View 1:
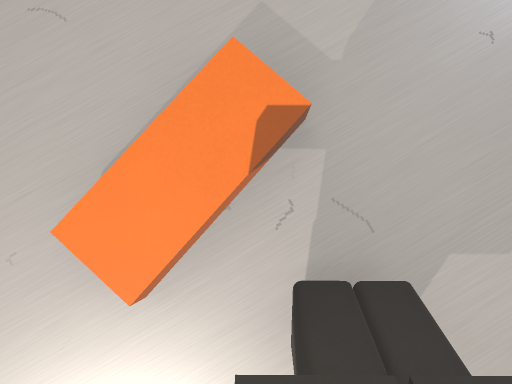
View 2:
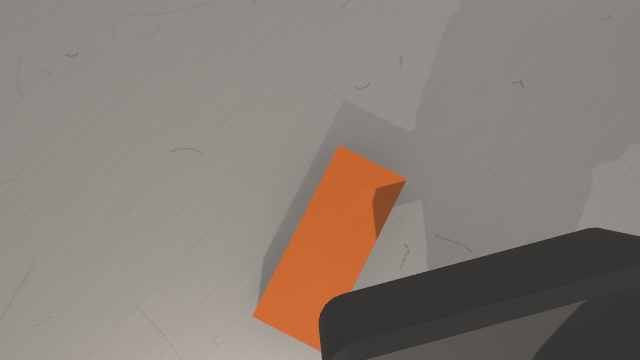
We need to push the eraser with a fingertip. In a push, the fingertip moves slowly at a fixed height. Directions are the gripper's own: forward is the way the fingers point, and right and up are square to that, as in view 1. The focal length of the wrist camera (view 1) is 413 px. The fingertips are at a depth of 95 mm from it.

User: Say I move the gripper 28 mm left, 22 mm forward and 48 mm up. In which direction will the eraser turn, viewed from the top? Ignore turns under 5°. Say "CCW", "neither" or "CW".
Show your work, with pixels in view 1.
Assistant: The push goes from [348, 312] to [229, 89].
In view 1, it goes mostly up.
The center of mass is at [187, 171].
The push's line passes right of the center of mass.
Pushing up, right of the center of mass, turns it counterclockwise.
Answer: CCW
